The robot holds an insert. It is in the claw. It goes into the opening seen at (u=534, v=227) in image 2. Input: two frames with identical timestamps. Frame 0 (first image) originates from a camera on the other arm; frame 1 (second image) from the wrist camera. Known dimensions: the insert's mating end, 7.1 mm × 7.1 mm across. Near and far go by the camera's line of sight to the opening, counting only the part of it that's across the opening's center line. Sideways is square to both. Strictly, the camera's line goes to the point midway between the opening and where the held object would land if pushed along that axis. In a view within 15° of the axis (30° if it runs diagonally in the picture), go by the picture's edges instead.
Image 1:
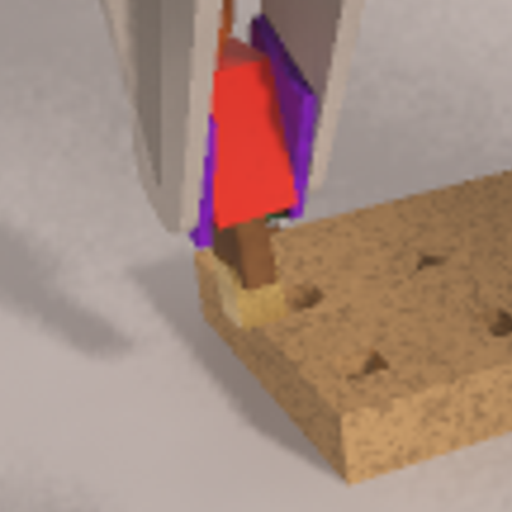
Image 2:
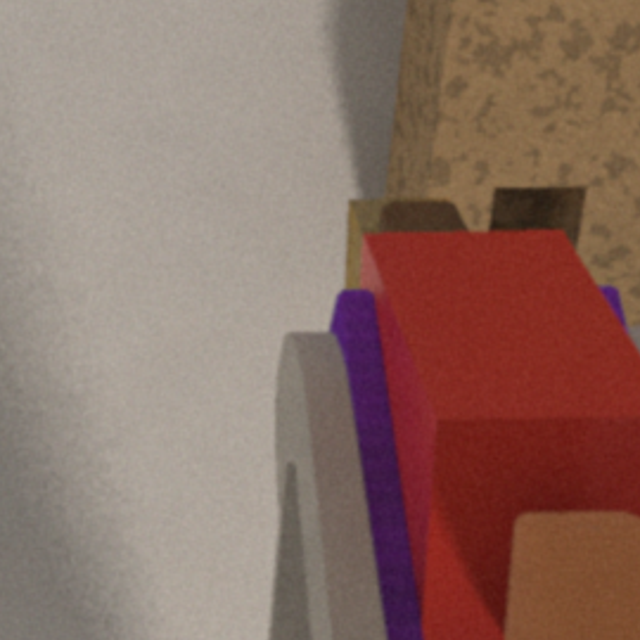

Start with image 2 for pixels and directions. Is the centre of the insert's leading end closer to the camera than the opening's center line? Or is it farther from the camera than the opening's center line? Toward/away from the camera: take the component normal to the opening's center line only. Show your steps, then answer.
Image 2: leading end at x=394, y=240, opening at x=534, y=227
Image 1: leading end at x=256, y=316, opening at x=360, y=363
Let g be the gap along the axis, d the offset away from image 2's camera, and s the offset to the right in image 2
s ≈ -9.8 mm
In image 2 it looks -3.7 mm out along the axis: 0.57 g + 0.82 d + 0.05 s = -3.7
In image 1 it looks 8.4 mm out along the axis: 0.86 g - 0.33 d + 0.4 s = 8.4
Solving: g = 10.1 mm, d = -11.0 mm
Answer: closer
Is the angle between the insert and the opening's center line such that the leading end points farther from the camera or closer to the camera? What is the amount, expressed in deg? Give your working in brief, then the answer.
Leading end at x=394, y=240
30 mm back along its center line: x=492, y=468
If it were straight, that would be at x=506, y=506
The difference has a component of 38.5 px closer to the camera
At about 13.77 px/mm, that's 38.5 / 13.77 = 2.8 mm
Its rear end leans asin(2.8 / 30) = 5° that way, so its leading end points farther from the camera
Answer: 5° farther
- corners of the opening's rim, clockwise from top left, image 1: x=328, y=359, x=372, y=346, x=392, y=367, x=348, y=380
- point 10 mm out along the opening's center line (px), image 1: x=354, y=306
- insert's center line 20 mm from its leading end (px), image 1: x=230, y=191
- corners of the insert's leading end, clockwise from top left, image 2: x=347, y=196, x=446, y=195, x=440, y=284, x=343, y=285
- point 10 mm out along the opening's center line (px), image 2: x=573, y=295
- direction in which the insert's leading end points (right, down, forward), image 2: [0.00, -0.36, 0.93]
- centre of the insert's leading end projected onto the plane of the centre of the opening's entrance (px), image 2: x=366, y=173
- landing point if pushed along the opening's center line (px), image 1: x=264, y=374
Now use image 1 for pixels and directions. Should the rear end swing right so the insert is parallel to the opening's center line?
yes
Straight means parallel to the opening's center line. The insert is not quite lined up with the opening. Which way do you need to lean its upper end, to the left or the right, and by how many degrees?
To the right, 4°
